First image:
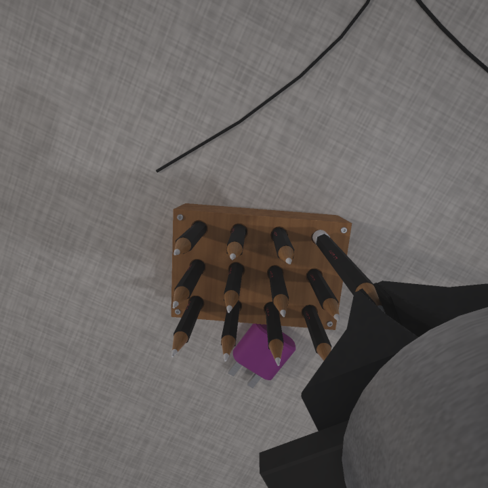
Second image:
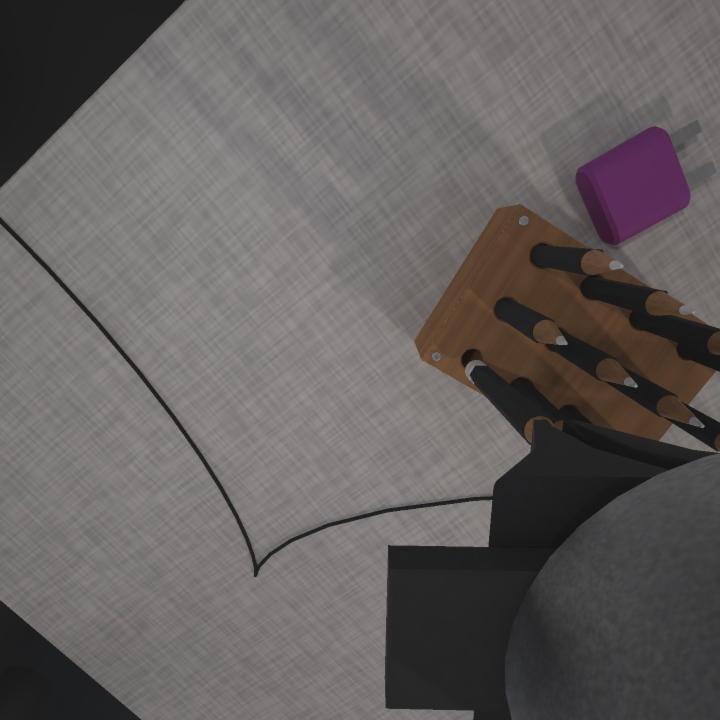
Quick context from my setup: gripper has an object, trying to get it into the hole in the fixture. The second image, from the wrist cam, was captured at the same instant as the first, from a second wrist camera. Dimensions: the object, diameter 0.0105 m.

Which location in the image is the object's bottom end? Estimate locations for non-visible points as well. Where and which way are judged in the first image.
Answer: (319, 236)
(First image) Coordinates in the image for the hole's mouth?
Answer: (319, 238)
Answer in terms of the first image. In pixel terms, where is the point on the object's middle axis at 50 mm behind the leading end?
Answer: (340, 261)
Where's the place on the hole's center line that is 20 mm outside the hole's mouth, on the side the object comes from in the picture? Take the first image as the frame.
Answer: (325, 244)
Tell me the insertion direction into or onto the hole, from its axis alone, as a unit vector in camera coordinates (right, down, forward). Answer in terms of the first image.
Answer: [0.02, -0.23, 0.97]
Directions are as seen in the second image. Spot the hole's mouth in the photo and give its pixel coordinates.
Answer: (472, 360)
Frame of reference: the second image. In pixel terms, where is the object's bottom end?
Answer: (475, 370)
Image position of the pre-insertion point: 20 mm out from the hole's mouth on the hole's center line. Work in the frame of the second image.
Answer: (481, 371)
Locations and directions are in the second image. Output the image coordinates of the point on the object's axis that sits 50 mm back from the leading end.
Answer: (503, 396)
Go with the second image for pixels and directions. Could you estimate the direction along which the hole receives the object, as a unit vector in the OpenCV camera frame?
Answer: [0.01, -0.27, 0.96]
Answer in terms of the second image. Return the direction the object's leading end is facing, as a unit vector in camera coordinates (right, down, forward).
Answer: [0.01, -0.19, 0.98]
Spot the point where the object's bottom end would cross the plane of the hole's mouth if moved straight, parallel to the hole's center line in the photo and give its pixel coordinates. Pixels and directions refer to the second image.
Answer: (472, 365)
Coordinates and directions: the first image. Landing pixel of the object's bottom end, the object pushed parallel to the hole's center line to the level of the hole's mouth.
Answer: (317, 234)
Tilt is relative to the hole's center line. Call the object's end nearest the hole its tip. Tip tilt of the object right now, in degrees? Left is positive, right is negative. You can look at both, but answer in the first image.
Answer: +2°
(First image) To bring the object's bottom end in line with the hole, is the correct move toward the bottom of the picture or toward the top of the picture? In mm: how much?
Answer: down, 3 mm
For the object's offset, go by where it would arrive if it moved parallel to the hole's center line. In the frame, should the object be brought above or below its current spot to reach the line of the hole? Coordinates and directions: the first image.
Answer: Below
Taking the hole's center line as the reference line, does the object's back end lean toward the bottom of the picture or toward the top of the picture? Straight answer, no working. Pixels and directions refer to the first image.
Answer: down
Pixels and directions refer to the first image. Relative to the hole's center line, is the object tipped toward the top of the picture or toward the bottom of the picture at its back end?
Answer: down
